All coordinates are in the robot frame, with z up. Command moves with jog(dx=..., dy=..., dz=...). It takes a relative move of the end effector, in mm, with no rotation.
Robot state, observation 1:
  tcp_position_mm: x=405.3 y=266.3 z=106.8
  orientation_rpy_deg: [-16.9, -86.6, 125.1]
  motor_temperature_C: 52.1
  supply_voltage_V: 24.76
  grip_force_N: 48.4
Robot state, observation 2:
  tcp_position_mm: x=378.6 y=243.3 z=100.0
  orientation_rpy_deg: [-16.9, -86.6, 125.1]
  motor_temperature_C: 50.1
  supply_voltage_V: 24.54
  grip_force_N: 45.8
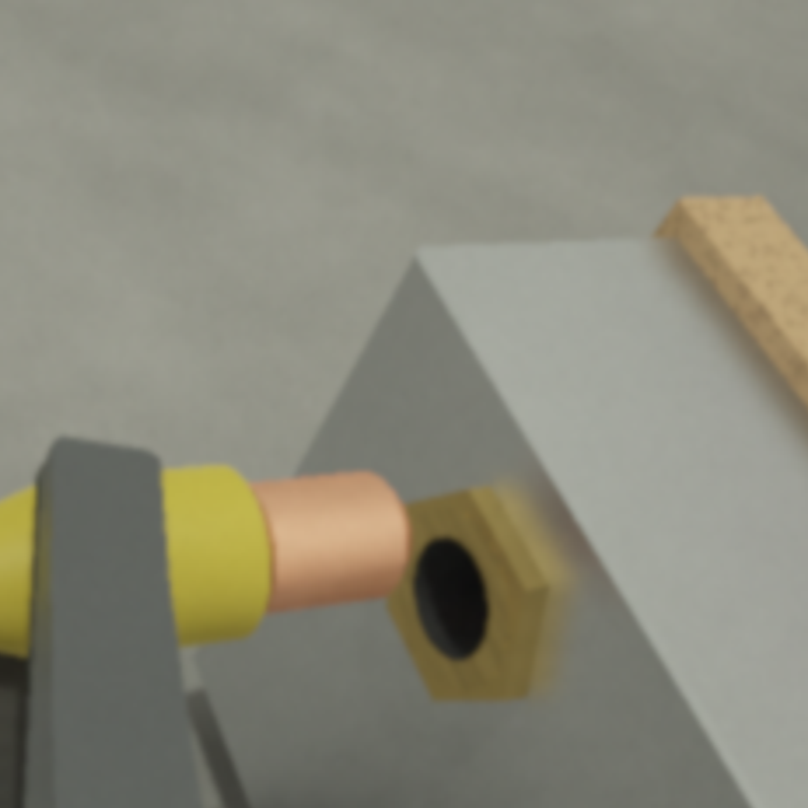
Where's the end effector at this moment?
x=378.6 y=243.3 z=100.0
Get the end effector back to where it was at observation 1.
jog(dx=26.7, dy=23.0, dz=6.8)
